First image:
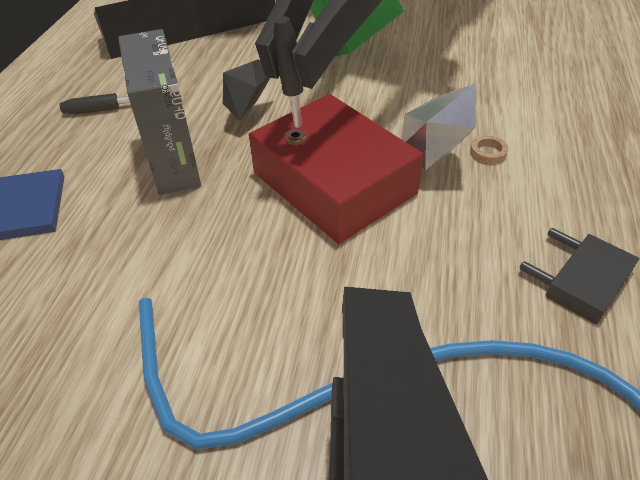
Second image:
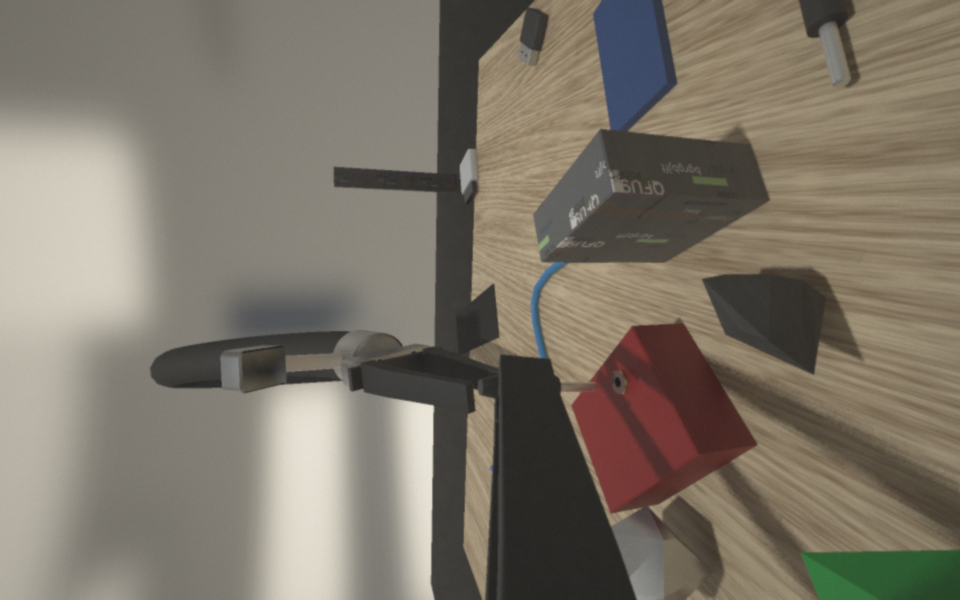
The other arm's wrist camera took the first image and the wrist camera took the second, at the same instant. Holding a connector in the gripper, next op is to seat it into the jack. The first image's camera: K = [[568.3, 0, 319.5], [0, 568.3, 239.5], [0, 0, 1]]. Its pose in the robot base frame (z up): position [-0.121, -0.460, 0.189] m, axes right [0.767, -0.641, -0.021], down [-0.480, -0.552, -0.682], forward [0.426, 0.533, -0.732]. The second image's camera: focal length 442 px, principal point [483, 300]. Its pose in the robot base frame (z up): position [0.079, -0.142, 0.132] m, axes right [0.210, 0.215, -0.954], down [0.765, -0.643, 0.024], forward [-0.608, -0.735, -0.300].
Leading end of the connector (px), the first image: [298, 125]
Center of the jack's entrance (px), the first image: [295, 134]
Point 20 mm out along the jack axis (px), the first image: [293, 98]
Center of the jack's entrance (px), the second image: [617, 382]
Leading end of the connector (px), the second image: [594, 386]
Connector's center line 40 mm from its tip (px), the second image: [503, 387]
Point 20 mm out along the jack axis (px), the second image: [573, 386]
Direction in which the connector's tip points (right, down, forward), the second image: [0.94, 0.06, 0.33]
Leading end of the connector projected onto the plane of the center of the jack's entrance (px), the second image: [612, 385]
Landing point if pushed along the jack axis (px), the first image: [299, 140]

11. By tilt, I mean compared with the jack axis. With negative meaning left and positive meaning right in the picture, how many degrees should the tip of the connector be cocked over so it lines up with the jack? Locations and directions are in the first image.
-5°

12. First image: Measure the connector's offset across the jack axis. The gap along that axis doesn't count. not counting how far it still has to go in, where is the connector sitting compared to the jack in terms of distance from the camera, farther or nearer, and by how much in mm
nearer, 4.3 mm

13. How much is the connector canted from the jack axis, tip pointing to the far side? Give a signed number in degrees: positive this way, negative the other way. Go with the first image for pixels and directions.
-2

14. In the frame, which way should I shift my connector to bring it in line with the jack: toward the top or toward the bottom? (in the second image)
top

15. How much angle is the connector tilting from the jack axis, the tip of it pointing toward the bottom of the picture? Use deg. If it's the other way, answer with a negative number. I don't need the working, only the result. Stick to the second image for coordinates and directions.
4

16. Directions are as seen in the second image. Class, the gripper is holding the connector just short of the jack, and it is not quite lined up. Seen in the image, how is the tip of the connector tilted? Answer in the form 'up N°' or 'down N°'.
down 4°
